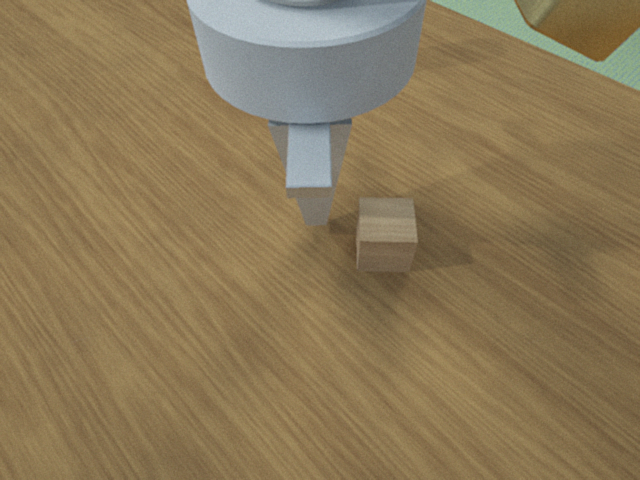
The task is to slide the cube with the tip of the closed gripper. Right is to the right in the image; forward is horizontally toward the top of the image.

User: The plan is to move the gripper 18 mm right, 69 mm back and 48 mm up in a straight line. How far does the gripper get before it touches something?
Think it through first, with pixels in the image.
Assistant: Path of the gripper's tip: (316, 218) to (358, 280)
Height above the table: 11 mm to 59 mm
Nothing is in the way.
Answer: All the way
